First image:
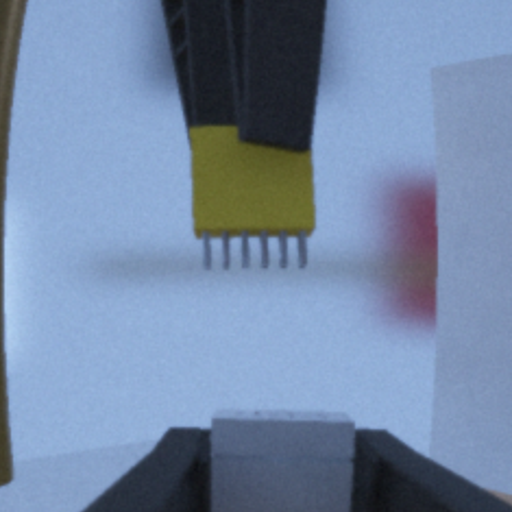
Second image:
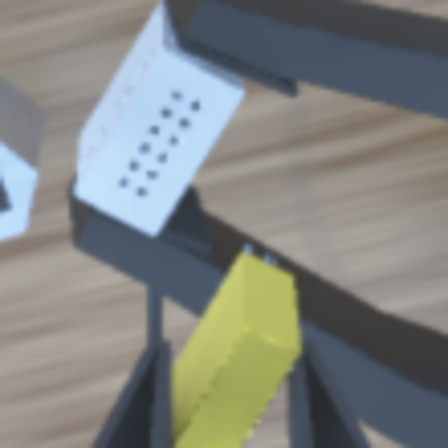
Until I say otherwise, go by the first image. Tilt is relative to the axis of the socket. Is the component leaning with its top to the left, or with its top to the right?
Top to the left
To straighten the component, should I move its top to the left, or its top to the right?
Top to the right
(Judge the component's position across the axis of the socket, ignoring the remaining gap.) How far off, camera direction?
15 mm too close to the camera.
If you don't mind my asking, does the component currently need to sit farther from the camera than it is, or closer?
farther
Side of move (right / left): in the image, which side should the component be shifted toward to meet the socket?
Right
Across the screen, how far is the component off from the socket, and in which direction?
6 mm to the left
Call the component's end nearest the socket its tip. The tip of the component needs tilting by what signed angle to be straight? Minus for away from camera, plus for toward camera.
-3°
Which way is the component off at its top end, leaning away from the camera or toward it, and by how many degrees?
Away from the camera, 3°
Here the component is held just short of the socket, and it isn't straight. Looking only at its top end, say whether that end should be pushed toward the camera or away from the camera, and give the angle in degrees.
Toward the camera, 3°
